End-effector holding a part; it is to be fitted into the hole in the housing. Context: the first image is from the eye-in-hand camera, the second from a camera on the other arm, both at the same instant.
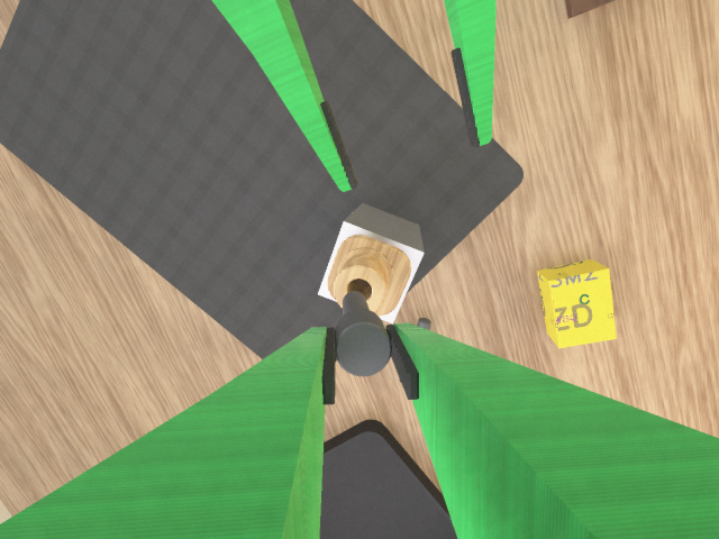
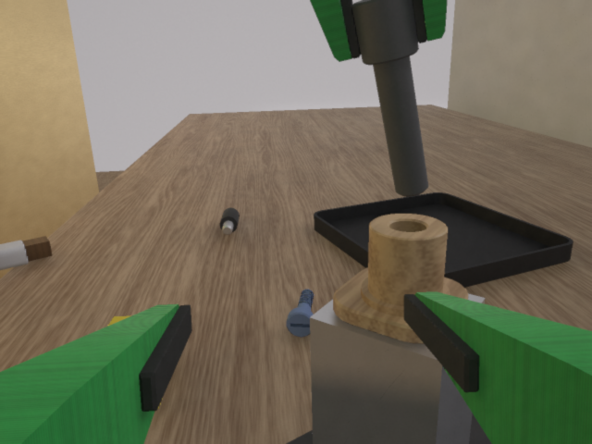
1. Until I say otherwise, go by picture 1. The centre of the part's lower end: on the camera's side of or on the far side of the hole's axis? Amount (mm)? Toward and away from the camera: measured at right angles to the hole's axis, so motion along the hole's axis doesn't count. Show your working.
Picture 1: tip at [354, 302], hole at [359, 291]
Picture 2: tip at [412, 190], hole at [407, 225]
Let g be the gap along the axis, d the offset away from picture 1's camera, and s the offset to the right in picture 1
s ≈ -0.4 mm
In picture 1 it looks 4.6 mm out along the axis: 0.37 g + 0.93 d = 4.6
In picture 2 it looks 9.5 mm out along the axis: 0.94 g + 0.31 d + 0.11 s = 9.5
Solving: g = 9.8 mm, d = 1.0 mm
Final answer: Far side, 1.0 mm
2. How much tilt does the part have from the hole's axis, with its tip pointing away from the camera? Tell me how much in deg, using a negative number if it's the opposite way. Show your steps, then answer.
Tip at [354, 302]
30 mm back along its center line: [358, 325]
If it were straight, that would be at [339, 341]
The difference has a component of 19.7 px towards the camera
At about 3.06 px/mm, that's 19.7 / 3.06 = 6.4 mm
Its rear end leans asin(6.4 / 30) = 12° that way, so its tip points away from the camera
Final answer: 12
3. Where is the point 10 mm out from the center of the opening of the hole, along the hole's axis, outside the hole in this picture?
[355, 300]
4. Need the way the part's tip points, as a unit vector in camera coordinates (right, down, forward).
[-0.06, -0.13, 0.99]
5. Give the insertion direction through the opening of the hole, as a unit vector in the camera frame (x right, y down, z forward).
[0.13, -0.29, 0.95]
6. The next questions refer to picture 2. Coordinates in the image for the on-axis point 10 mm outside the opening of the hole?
[409, 190]
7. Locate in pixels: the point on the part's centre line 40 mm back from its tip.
[387, 39]
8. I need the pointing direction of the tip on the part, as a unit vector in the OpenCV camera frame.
[0.25, 0.87, 0.42]
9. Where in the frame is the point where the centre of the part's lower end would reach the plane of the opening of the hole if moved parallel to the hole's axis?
[410, 224]
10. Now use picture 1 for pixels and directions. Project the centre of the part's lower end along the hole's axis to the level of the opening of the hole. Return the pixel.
[357, 292]
